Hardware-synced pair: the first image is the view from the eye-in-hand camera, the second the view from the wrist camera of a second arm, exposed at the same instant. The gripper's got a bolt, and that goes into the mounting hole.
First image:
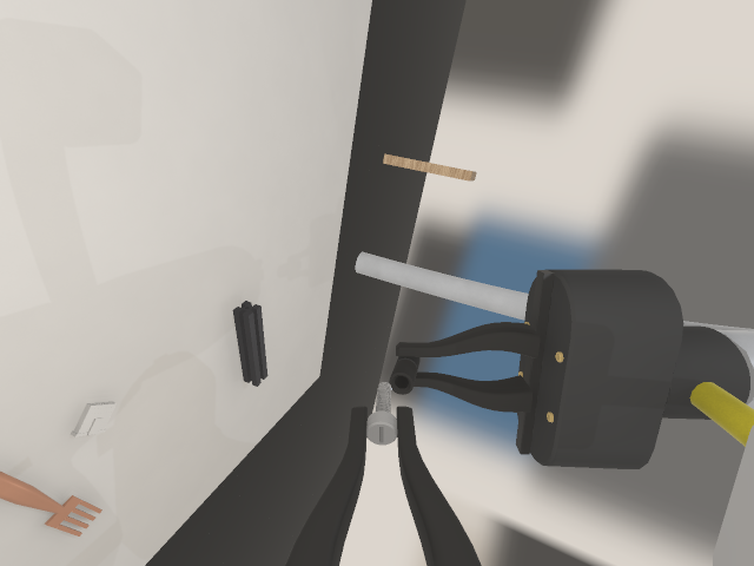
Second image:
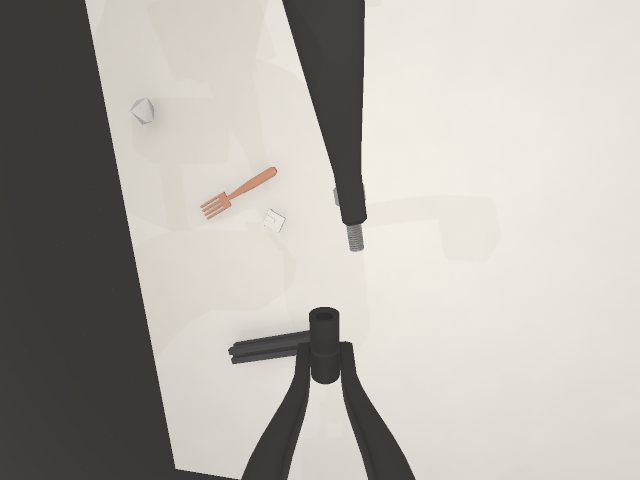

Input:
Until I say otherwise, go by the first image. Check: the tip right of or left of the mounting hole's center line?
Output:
Left
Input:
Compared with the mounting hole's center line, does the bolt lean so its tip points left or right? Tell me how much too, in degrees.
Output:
Left, 12 degrees
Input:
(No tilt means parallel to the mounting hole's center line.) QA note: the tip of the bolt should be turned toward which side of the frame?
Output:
Right
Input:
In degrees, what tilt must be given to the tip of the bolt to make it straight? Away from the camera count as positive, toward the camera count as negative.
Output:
+6°
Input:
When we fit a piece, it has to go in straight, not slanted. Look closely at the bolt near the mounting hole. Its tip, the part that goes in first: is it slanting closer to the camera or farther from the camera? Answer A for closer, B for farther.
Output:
A
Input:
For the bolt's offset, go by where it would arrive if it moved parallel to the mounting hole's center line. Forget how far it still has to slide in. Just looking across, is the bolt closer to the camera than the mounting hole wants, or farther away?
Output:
closer
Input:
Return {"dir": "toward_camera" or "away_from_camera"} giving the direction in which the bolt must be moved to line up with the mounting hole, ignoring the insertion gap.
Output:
{"dir": "away_from_camera"}
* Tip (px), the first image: [384, 387]
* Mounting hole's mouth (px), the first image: [401, 383]
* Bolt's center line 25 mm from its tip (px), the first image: [381, 433]
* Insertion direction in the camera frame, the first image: [0.24, -0.25, 0.94]
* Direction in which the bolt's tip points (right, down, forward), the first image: [0.07, -0.41, 0.91]
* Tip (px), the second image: [356, 248]
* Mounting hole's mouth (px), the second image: [324, 313]
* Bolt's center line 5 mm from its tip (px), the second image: [355, 237]
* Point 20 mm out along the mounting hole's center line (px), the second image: [323, 268]
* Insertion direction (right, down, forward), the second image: [0.02, 0.96, 0.26]
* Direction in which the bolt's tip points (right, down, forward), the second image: [0.18, 0.89, 0.42]
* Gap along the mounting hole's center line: 27.3 mm
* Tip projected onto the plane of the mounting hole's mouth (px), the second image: [356, 310]
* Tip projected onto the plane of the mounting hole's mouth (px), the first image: [396, 358]
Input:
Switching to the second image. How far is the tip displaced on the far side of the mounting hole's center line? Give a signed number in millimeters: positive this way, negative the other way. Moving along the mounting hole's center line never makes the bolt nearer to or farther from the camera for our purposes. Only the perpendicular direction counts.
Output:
+3.5
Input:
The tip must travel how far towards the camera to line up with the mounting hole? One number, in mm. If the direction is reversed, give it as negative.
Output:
+3.5
